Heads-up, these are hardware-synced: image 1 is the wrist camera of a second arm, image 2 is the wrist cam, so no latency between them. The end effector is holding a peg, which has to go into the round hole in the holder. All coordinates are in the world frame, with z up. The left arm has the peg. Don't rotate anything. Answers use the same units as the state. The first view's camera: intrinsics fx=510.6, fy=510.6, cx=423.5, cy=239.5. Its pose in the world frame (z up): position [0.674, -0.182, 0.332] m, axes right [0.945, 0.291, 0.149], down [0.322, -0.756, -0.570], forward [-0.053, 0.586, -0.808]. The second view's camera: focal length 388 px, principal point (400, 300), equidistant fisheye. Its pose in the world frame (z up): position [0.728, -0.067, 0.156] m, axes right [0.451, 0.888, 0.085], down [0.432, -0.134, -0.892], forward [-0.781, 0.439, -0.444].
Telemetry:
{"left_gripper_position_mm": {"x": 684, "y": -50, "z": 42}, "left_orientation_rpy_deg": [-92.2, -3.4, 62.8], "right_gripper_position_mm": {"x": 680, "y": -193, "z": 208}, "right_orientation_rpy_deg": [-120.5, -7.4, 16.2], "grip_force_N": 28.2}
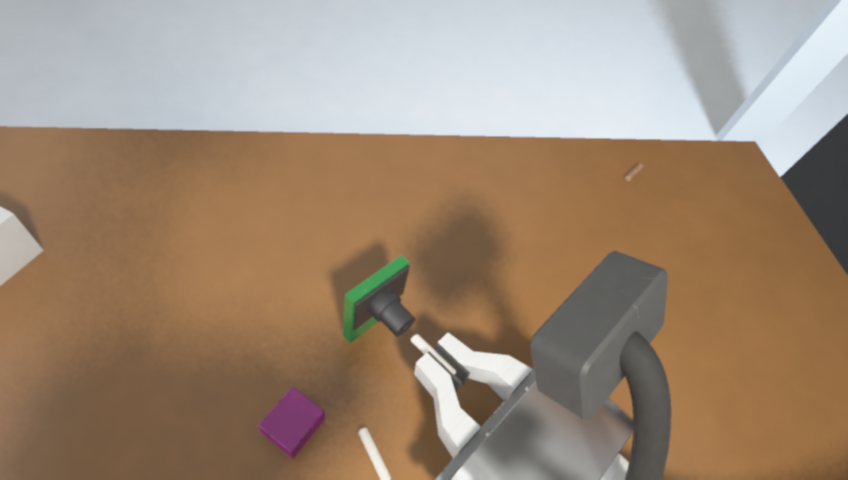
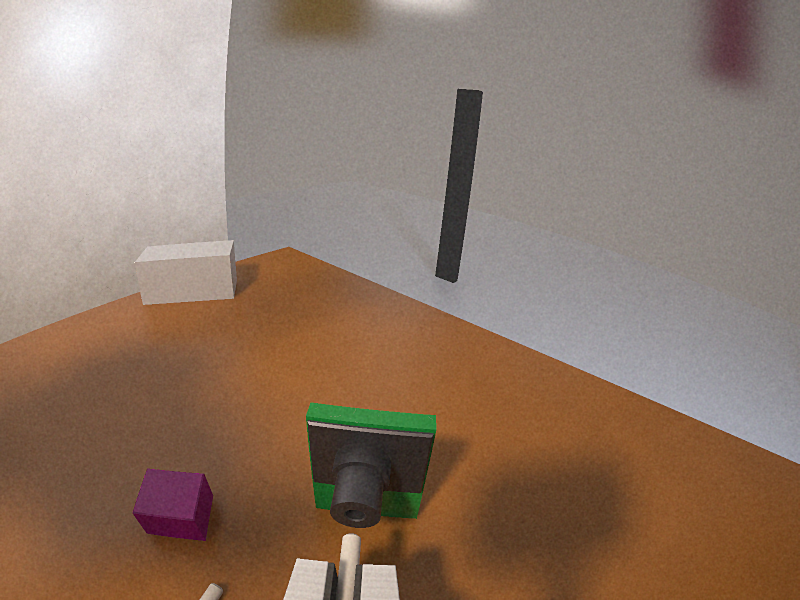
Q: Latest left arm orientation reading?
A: [-92.2, -3.4, 62.8]
